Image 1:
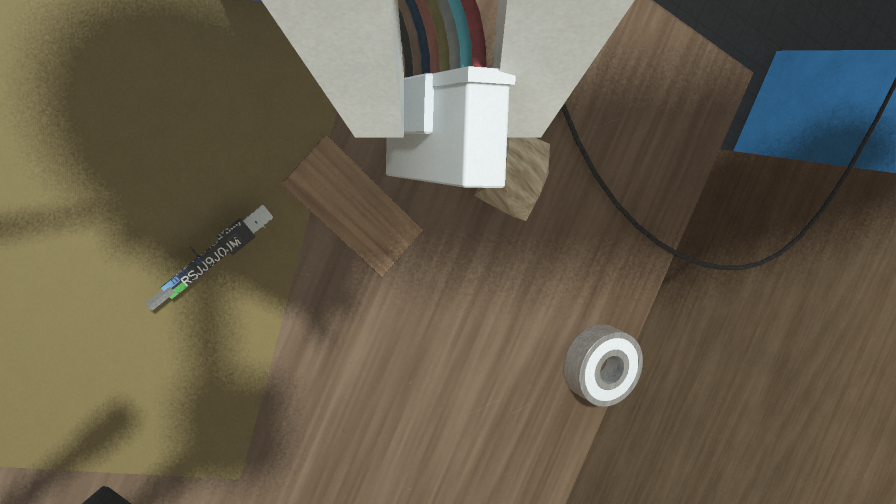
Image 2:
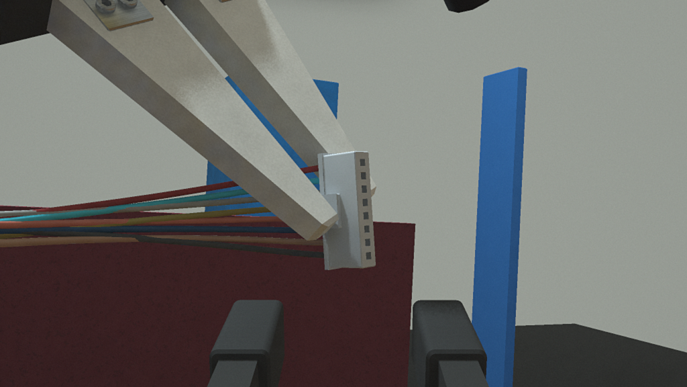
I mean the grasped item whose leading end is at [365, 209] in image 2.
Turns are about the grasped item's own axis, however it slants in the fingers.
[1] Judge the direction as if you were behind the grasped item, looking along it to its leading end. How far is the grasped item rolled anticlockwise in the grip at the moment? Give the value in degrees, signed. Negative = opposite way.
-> 22
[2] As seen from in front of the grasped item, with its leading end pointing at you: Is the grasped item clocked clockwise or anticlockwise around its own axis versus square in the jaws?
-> clockwise
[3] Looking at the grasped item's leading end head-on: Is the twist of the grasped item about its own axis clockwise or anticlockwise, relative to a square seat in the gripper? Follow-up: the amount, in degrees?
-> clockwise, 22°
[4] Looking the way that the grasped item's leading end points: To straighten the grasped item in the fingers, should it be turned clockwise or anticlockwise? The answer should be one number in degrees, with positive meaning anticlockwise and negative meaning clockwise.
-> -22
